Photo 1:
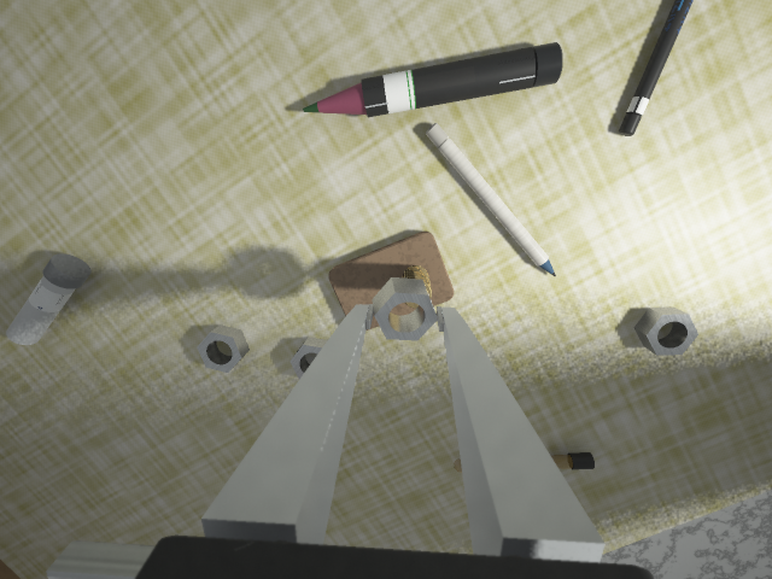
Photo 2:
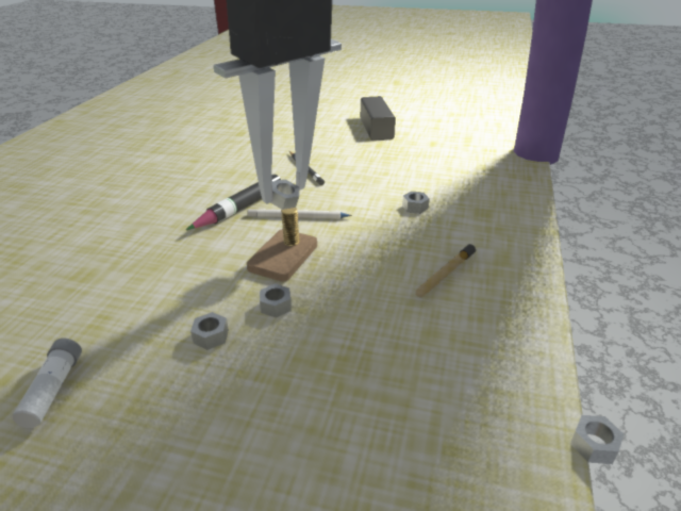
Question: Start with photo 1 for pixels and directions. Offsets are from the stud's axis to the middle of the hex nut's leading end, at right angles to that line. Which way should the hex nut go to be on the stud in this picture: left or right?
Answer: right
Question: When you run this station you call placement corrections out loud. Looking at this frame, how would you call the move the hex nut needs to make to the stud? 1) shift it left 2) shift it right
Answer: 2
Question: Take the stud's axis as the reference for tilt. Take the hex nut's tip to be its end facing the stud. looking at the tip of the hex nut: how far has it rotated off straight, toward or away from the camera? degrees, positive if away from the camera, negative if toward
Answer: -17°
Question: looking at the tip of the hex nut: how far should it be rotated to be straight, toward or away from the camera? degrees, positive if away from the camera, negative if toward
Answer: +17°
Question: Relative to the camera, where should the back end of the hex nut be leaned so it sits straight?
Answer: Toward the camera
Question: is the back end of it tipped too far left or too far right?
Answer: right
